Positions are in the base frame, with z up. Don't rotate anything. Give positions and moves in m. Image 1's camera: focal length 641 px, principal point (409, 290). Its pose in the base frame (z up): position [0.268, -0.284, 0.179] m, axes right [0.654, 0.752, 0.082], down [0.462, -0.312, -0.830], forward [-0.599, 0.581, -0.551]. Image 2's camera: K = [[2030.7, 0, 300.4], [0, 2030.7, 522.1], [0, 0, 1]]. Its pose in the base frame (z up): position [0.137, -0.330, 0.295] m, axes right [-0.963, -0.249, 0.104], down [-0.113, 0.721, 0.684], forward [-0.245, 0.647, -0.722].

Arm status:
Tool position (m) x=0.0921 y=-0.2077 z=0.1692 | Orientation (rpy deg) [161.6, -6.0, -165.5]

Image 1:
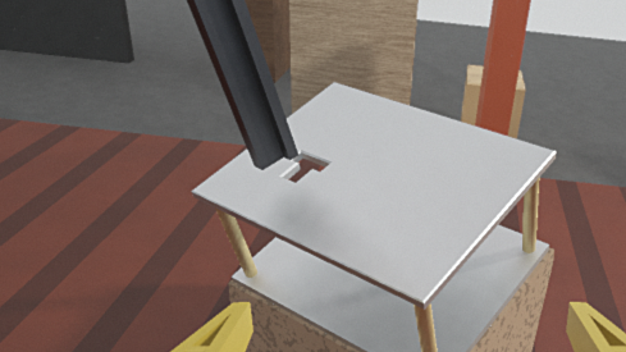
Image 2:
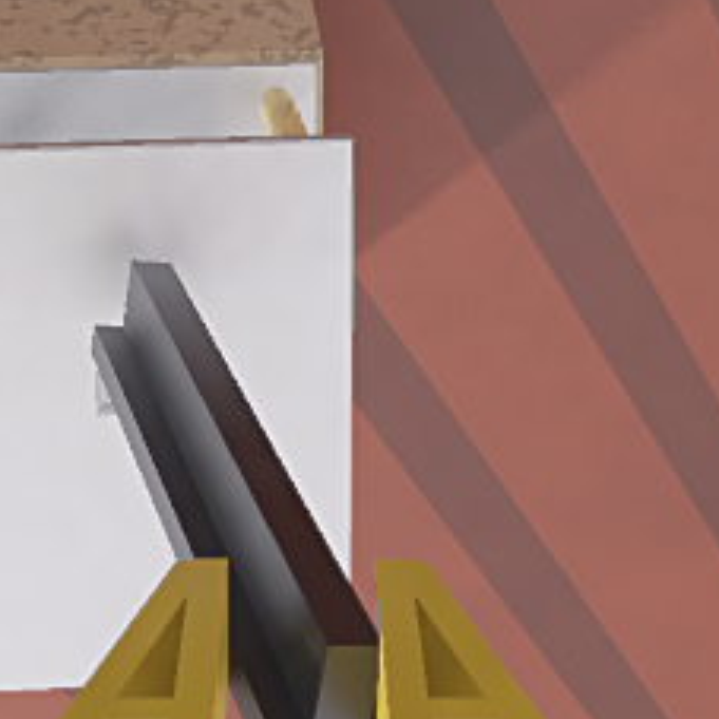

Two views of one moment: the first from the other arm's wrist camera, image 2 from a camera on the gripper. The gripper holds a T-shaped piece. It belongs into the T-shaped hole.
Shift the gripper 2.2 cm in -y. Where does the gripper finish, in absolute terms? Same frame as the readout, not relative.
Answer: x=0.0921 y=-0.2297 z=0.1692

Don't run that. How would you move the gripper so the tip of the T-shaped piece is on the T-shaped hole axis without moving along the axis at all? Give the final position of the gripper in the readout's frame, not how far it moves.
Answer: x=0.0890 y=-0.1980 z=0.1726
